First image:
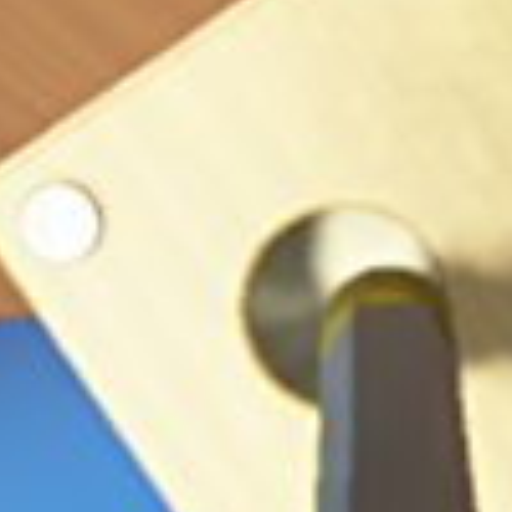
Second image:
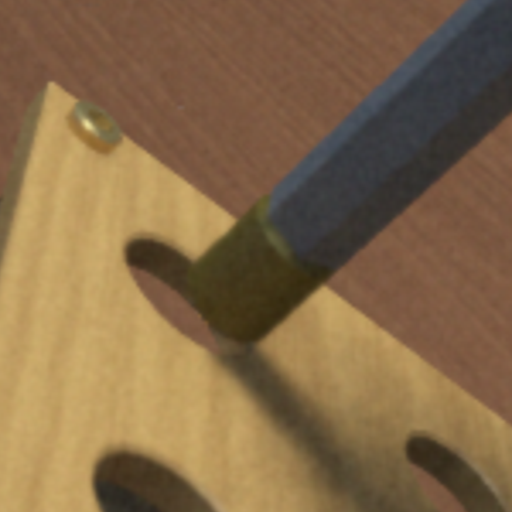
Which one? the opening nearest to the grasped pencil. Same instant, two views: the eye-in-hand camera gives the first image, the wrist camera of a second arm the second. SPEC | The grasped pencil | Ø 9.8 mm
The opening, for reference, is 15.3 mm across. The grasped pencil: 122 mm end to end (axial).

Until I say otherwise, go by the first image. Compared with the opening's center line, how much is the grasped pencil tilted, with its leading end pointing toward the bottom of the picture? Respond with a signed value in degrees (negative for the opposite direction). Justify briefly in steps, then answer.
Leading end at (388, 325)
50 mm back along its center line: (395, 507)
If it were straight, that would be at (336, 413)
The difference has a component of 94.7 px toward the bottom of the picture
At about 17.05 px/mm, that's 94.7 / 17.05 = 5.6 mm
Its rear end leans asin(5.6 / 50) = 6° that way, so its leading end points toward the top of the picture
=> -6
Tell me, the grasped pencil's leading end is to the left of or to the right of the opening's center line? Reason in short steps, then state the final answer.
Leading end at (388, 325), opening at (344, 310)
Gap along the axis ≈ 2.0 mm
Pushed straight in, it lands at (390, 322)
Its miss has a component of 45.5 px right
Scale that way ≈ 13.33 px/mm
Offset = 45.5 / 13.33 = 3.4 mm
=> Right
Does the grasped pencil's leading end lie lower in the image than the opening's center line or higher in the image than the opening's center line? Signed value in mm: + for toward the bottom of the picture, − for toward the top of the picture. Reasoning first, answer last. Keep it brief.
Leading end at (388, 325), opening at (344, 310)
Gap along the axis ≈ 2.0 mm
Pushed straight in, it lands at (390, 322)
Its miss has a component of 12.3 px toward the bottom of the picture
Scale that way ≈ 13.36 px/mm
Offset = 12.3 / 13.36 = 0.9 mm
=> +0.9
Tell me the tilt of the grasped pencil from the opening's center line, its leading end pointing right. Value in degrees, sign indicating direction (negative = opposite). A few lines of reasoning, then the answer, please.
Leading end at (388, 325)
50 mm back along its center line: (395, 507)
If it were straight, that would be at (336, 413)
The difference has a component of 56.9 px right
At about 17.19 px/mm, that's 56.9 / 17.19 = 3.3 mm
Its rear end leans asin(3.3 / 50) = 4° that way, so its leading end points left
=> -4
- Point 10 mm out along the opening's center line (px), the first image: (334, 323)
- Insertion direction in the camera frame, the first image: [0.00, -0.21, 0.98]
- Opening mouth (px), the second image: (190, 293)
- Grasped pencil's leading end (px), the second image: (221, 307)
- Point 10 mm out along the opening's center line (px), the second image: (257, 223)
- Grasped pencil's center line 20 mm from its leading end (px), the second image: (361, 176)
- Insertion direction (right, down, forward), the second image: [-0.66, 0.66, 0.37]
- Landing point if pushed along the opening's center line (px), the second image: (208, 321)
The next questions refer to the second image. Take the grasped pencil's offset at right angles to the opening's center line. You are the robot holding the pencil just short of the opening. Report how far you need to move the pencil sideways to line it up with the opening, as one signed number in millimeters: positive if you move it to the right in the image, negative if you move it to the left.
-3.1 mm
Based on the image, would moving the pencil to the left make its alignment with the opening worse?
No
